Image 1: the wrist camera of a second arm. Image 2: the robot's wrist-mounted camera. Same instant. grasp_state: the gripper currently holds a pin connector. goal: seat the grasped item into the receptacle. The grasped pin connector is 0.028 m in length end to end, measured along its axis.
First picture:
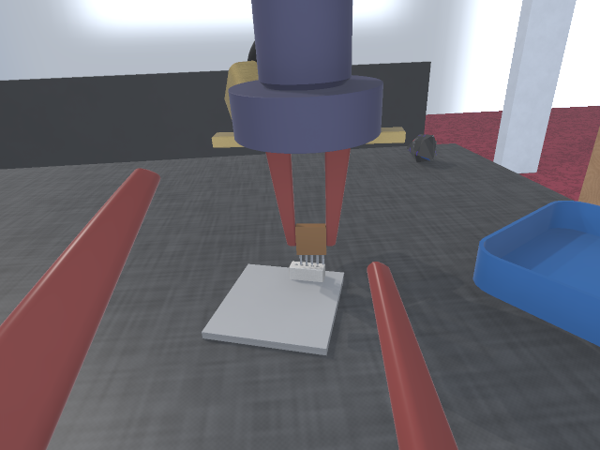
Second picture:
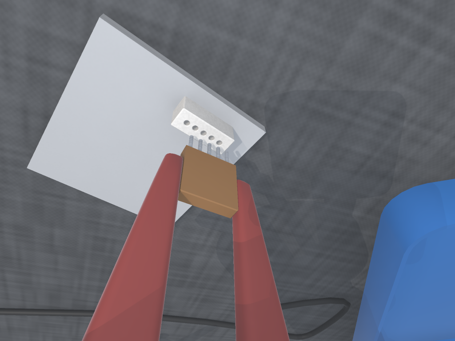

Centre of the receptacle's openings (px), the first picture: (307, 265)
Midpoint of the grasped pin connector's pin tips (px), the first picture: (312, 264)
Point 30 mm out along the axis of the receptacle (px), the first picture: (305, 223)
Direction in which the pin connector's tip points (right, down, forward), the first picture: [0.05, 0.88, 0.47]
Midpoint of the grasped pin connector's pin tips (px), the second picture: (209, 144)
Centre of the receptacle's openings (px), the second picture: (203, 133)
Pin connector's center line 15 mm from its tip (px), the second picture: (208, 173)
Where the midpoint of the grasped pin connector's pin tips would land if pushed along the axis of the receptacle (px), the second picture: (209, 141)
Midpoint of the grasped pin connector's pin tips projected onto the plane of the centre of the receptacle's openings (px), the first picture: (312, 267)

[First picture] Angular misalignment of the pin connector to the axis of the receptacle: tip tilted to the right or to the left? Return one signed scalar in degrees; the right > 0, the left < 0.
1

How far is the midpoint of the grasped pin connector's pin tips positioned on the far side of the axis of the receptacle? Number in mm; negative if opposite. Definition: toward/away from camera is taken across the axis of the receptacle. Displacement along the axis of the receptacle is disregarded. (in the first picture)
-2

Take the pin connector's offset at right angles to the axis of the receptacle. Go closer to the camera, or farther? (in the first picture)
Farther.

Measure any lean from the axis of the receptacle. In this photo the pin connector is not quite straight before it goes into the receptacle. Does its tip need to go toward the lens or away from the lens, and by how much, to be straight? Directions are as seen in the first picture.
Toward the lens, 3°

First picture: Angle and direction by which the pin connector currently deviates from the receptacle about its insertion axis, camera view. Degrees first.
9° counterclockwise

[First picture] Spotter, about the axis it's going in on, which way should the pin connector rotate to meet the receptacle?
Clockwise
